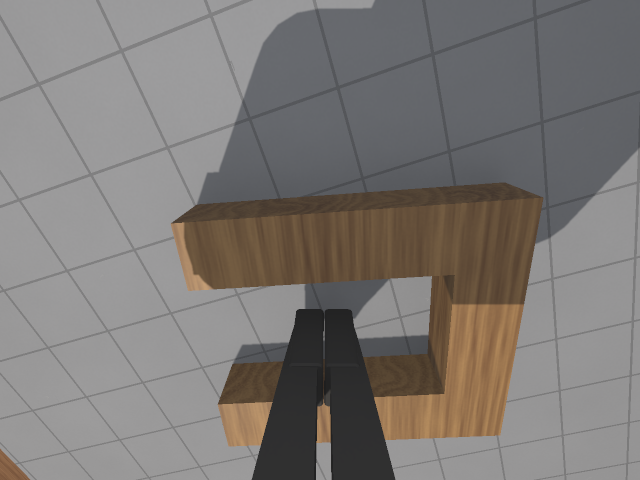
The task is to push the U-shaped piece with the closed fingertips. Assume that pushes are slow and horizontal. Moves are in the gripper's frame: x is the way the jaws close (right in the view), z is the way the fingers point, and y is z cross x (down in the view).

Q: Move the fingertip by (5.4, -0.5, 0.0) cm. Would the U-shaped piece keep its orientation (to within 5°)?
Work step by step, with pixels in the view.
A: The push goes from (324, 327) to (490, 314).
In the view, it goes mostly right.
The center of mass is at (376, 324).
The push's line passes through the center of mass.
Pushing right, through the center of mass, slides it with almost no turn.
Answer: Yes

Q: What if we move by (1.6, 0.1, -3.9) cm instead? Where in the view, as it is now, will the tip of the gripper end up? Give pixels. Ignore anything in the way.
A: (397, 438)

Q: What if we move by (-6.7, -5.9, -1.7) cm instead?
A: (20, 151)
